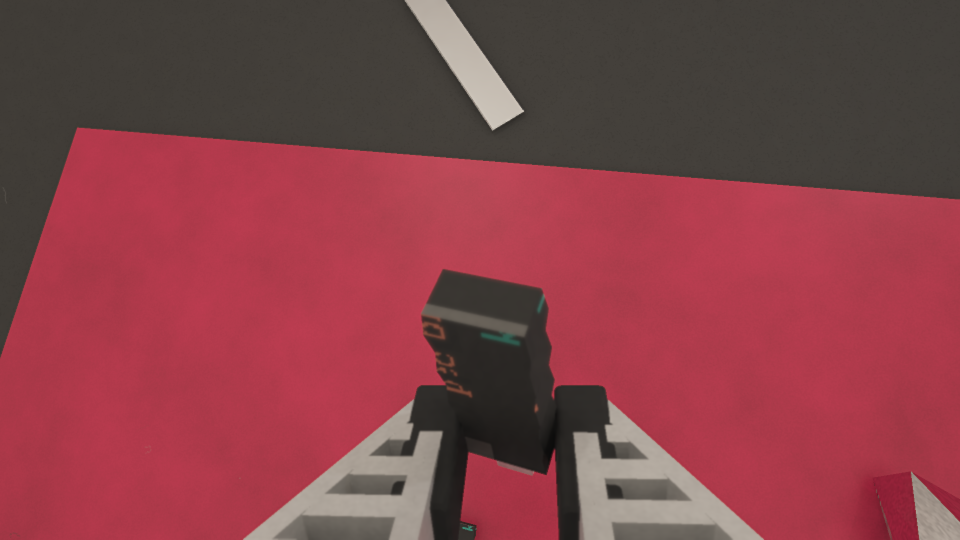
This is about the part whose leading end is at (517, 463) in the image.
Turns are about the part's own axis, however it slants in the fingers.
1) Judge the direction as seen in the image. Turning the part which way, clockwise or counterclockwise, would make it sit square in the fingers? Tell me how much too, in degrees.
Counterclockwise, 17°
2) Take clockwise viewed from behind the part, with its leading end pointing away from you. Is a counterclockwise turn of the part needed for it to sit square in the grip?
Yes
